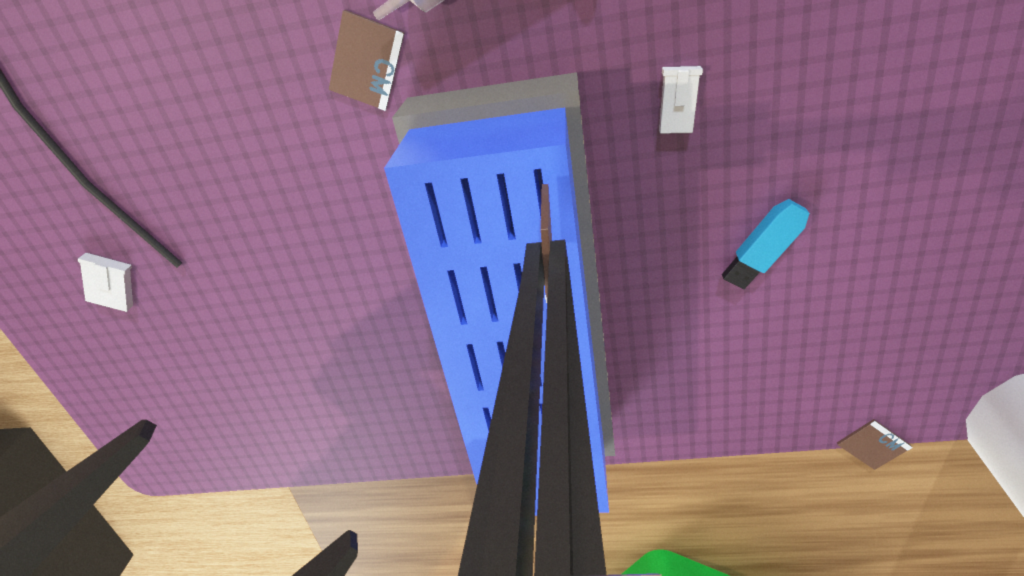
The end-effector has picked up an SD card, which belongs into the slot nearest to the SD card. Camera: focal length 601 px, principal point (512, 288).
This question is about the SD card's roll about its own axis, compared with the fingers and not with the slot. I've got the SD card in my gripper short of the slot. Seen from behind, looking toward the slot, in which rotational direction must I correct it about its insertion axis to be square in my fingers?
Counter-clockwise

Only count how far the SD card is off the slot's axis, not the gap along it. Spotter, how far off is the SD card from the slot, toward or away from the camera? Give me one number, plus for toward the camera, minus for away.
-2 mm

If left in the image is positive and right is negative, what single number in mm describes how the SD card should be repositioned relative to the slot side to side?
+2 mm

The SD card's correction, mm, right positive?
-2 mm

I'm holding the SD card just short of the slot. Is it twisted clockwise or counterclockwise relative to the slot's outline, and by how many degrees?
Clockwise, 3.9 degrees.

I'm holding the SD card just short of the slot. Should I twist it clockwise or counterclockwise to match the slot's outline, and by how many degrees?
Counterclockwise, 3.9 degrees.
